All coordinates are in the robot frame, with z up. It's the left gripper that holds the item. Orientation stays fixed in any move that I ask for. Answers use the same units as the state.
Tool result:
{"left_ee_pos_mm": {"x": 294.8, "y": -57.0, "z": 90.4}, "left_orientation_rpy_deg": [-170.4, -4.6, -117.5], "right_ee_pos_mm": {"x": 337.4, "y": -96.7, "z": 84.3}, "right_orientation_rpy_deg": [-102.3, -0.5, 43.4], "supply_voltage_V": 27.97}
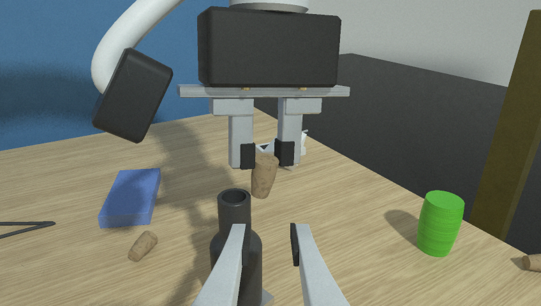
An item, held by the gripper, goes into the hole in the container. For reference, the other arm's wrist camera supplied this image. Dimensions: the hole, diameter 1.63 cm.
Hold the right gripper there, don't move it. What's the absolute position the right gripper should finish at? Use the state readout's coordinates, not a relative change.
{"x": 337.4, "y": -96.7, "z": 84.3}
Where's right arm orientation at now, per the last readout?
[-102.3, -0.5, 43.4]
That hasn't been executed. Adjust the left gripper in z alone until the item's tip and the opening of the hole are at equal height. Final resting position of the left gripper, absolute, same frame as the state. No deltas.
{"x": 294.8, "y": -57.0, "z": 87.8}
